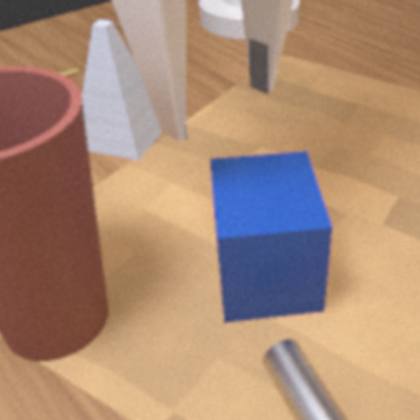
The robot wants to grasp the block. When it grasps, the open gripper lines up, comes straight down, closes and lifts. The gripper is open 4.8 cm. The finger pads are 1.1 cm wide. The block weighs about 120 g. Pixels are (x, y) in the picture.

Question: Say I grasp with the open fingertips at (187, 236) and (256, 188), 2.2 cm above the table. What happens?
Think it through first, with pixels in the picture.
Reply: Way in: clear.
The fingers overlap it by 3.0 cm from their tips.
They meet a corner or a slope.
That's too steep for friction to hold.
Answer: It slips out as the fingers close.
